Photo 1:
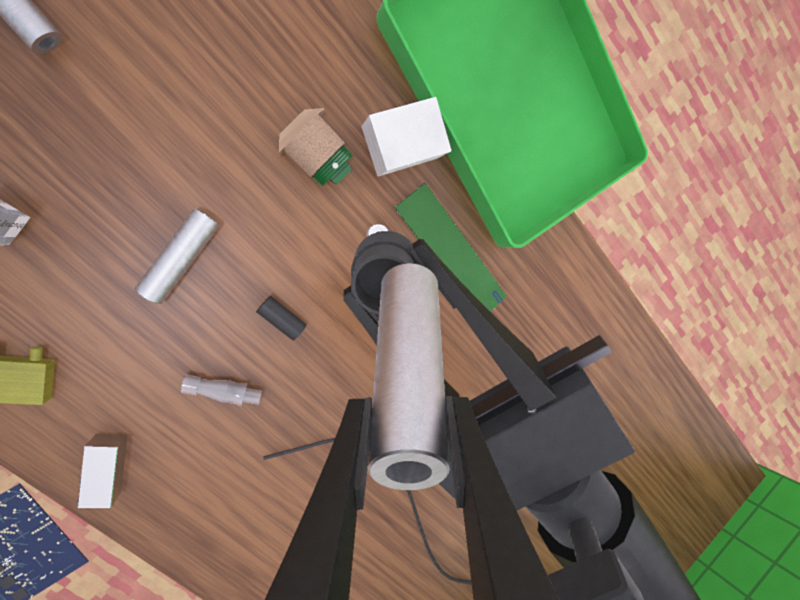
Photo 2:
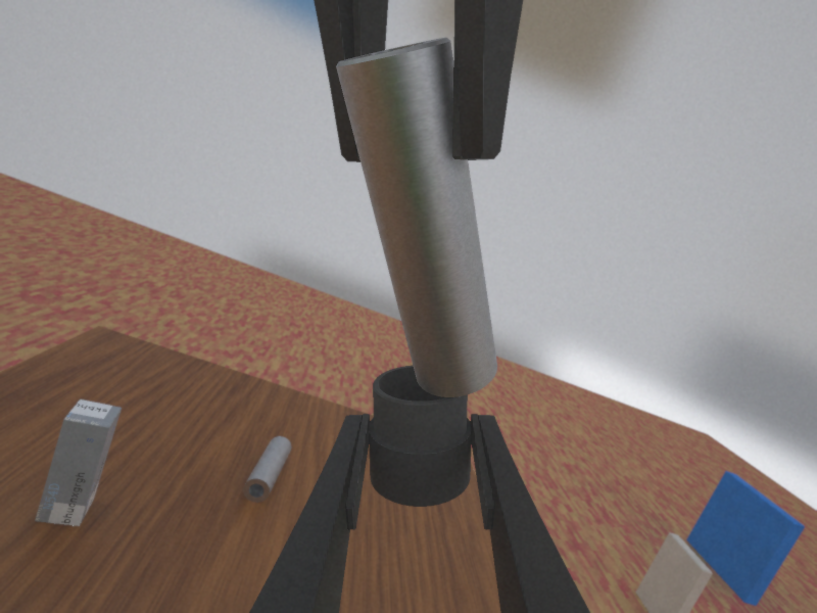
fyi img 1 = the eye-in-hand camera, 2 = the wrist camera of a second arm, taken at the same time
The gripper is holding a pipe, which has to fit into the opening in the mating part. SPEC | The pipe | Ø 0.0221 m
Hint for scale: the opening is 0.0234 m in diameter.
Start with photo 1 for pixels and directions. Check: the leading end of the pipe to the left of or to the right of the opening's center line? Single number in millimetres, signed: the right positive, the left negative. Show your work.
Tip at (409,285), opening at (384,285)
Gap along the axis ≈ 5.7 mm
Pushed straight in, it lands at (409,280)
Its miss has a component of 25.2 px to the right
Scale that way ≈ 2.48 px/mm
Offset = 25.2 / 2.48 = 10.2 mm
Final answer: 10.2
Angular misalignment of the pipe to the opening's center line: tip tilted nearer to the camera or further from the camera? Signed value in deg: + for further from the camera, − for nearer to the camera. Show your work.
Tip at (409,285)
50 mm back along its center line: (409,390)
If it were straight, that would be at (411,349)
The difference has a component of 45.7 px further from the camera
At about 2.82 px/mm, that's 45.7 / 2.82 = 16.2 mm
Its rear end leans asin(16.2 / 50) = 19° that way, so its tip points nearer to the camera
Final answer: -19
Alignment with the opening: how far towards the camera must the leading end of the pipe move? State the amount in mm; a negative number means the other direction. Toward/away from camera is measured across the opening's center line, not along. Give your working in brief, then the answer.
Photo 1: tip at (409,285), opening at (384,285)
Photo 2: tip at (456,369), opening at (420,382)
Let g be the gap along the axis, d the offset away from photo 1's camera, and s the offset to the right in photo 1
s ≈ 10.2 mm
In photo 1 it looks -1.1 mm out along the axis: 0.38 g + 0.92 d - 0.07 s = -1.1
In photo 2 it looks 3.5 mm out along the axis: 0.91 g - 0.32 d - 0.25 s = 3.5
Solving: g = 5.7 mm, d = -2.8 mm
Final answer: -2.8
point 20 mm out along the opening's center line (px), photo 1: (381,306)
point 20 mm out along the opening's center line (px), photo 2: (420,313)
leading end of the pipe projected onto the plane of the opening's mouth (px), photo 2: (455,388)
